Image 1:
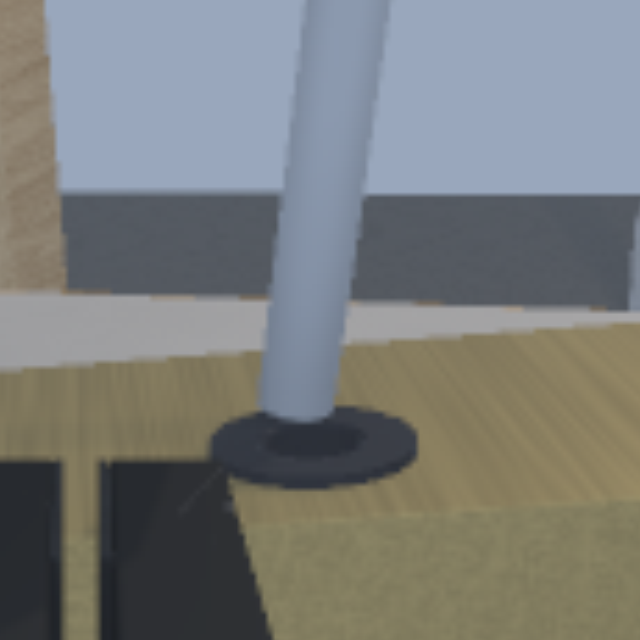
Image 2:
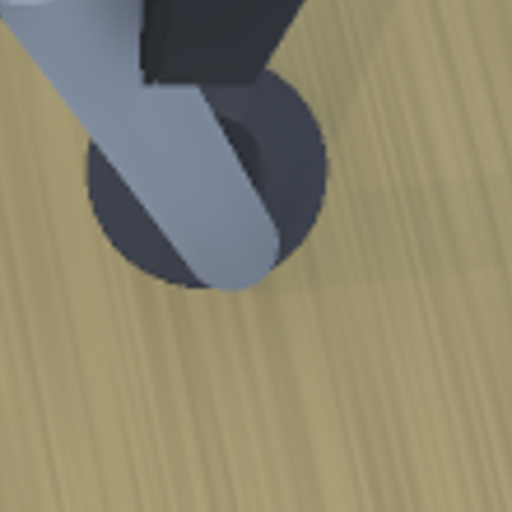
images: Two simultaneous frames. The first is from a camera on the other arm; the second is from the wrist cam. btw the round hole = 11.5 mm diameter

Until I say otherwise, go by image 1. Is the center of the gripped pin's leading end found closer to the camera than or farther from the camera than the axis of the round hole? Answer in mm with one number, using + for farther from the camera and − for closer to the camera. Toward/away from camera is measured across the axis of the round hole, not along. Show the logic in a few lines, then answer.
Image 1: lower end at [294, 409], round hole at [312, 439]
Image 2: lower end at [232, 247], round hole at [206, 167]
Let g be the gap along the axis, d the offset away from image 1's camera, and s the offset to the right in image 1
s ≈ -2.0 mm
In image 1 it looks 3.6 mm out along the axis: 0.94 g + 0.34 d = 3.6
In image 2 it looks -8.0 mm out along the axis: 0.28 g - 0.96 d + 0.02 s = -8.0
Solving: g = 0.8 mm, d = 8.5 mm
Answer: 8.5
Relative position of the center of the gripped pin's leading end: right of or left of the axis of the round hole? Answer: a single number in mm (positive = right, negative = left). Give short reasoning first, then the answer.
Lower end at [294, 409], round hole at [312, 439]
Gap along the axis ≈ 0.7 mm
Pushed straight in, it lands at [294, 415]
Its miss has a component of 16.8 px left
Scale that way ≈ 8.56 px/mm
Offset = 16.8 / 8.56 = 2.0 mm
Answer: -2.0
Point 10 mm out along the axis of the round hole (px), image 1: [310, 355]
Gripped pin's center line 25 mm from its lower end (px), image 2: [187, 176]
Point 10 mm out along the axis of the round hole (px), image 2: [203, 137]
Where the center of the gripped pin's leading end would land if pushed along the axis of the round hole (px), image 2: [233, 248]
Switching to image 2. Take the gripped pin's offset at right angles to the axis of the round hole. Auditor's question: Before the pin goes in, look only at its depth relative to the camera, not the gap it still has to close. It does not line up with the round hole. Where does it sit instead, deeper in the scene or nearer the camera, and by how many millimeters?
Nearer the camera, 8.6 mm
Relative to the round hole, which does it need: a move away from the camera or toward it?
away
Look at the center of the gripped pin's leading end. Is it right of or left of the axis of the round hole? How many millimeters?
1.9 mm right
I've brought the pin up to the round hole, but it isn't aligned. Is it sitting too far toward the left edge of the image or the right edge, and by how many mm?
The right edge, 1.9 mm
